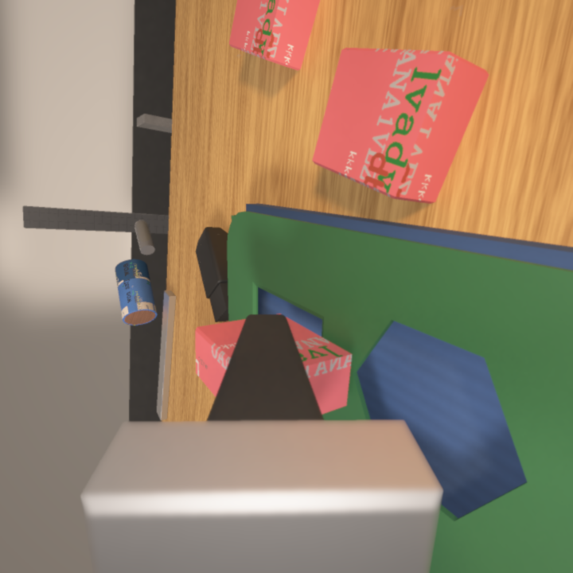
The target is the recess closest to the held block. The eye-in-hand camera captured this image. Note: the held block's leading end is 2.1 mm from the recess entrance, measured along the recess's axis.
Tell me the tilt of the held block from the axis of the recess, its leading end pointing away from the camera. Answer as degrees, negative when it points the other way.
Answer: +1

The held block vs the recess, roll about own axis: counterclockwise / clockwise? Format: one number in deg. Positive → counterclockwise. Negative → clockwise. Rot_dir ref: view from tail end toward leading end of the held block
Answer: 0

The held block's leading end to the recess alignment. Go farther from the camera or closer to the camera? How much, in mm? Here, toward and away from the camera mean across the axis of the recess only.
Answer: Farther, 19.6 mm

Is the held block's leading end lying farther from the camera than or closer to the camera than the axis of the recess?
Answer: Closer

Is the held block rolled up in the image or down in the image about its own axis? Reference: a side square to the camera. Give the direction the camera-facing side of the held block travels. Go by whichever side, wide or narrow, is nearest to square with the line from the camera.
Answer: Down

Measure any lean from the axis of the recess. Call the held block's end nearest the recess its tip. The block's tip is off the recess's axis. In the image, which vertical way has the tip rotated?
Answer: Down

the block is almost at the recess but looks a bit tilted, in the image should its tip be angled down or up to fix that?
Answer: its tip should be angled up.
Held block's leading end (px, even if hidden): (311, 354)
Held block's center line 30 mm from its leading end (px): (238, 371)
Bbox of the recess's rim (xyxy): [254, 286, 320, 382]
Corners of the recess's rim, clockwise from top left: (254, 286), (320, 320), (317, 382), (254, 336)
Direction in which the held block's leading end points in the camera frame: [0.84, -0.10, 0.53]
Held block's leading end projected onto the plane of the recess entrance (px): (316, 352)
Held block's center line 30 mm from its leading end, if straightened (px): (238, 375)
